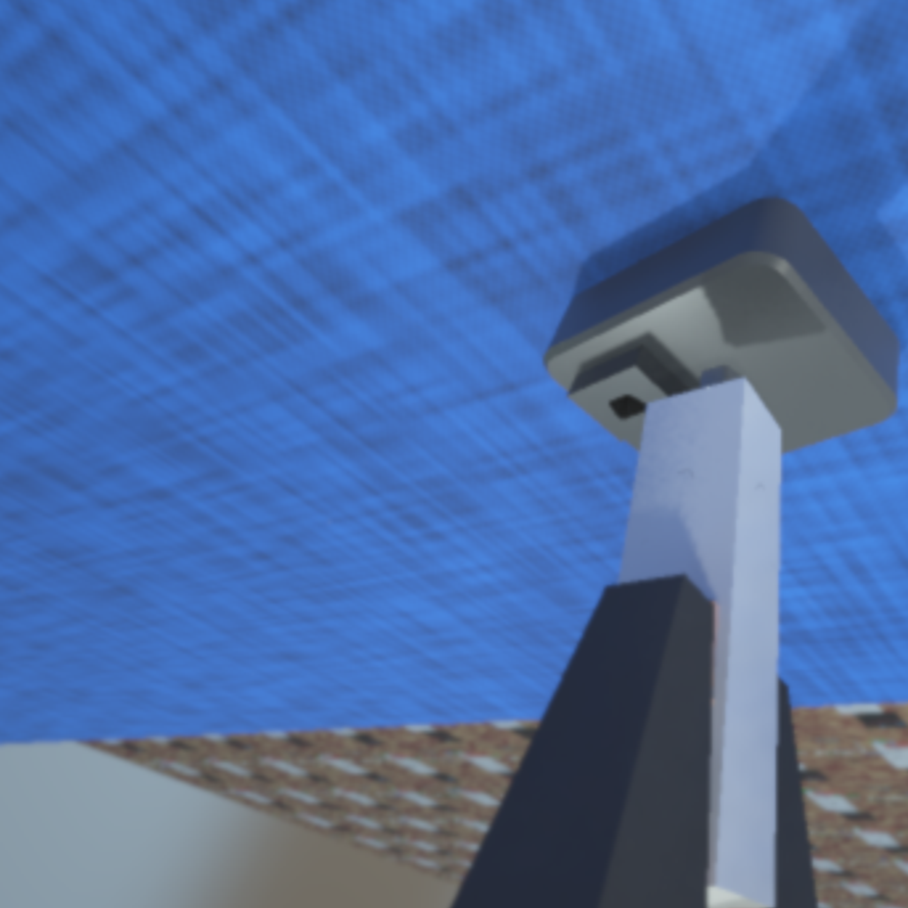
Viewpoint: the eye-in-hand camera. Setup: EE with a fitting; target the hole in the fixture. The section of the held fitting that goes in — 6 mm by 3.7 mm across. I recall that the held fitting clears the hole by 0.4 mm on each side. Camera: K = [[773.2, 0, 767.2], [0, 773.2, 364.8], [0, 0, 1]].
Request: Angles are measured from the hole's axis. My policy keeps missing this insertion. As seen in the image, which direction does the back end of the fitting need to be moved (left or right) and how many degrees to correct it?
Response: Left, 7 degrees
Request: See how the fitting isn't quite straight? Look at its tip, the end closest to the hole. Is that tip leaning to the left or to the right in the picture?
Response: Left
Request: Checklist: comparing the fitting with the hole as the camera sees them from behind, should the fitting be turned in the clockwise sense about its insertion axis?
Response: No
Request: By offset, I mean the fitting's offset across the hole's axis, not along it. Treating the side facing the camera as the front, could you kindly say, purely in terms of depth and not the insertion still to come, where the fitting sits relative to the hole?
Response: In front of it
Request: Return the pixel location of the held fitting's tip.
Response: (719, 374)
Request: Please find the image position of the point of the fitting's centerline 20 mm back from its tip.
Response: (708, 493)
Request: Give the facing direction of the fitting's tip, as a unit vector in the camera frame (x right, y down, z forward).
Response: [0.02, -0.74, 0.67]
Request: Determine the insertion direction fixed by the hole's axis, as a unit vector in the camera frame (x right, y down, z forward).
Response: [0.14, -0.71, 0.68]
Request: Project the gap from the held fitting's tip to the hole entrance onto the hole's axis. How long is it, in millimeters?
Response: 0.8 mm
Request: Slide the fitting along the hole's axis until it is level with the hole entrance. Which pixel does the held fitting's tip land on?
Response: (720, 371)
